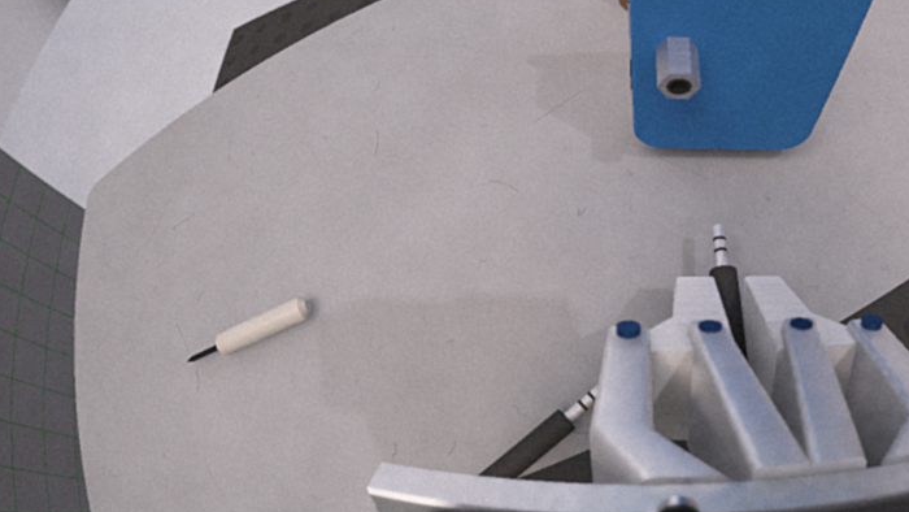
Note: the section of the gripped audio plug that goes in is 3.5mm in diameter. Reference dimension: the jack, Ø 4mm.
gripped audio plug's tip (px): (717, 225)
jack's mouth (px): (679, 86)
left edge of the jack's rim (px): (670, 87)
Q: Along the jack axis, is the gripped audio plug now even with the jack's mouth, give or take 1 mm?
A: no
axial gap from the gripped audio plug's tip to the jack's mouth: 19 mm
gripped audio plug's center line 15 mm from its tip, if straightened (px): (720, 278)
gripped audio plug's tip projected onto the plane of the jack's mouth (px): (713, 165)
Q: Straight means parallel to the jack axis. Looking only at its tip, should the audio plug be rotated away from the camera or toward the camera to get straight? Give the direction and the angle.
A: Toward the camera, 8°
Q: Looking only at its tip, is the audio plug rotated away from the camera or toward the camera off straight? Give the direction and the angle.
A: Away from the camera, 8°
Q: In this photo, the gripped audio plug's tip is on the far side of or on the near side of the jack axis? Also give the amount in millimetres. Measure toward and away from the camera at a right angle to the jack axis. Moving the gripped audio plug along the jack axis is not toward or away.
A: 36 mm to the far side
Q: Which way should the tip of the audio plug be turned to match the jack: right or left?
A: Right
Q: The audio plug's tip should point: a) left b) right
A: b
